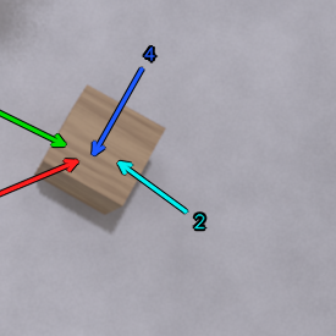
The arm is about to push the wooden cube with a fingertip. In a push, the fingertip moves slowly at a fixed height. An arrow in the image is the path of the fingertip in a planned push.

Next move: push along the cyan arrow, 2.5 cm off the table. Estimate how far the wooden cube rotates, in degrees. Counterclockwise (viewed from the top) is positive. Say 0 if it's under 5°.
0
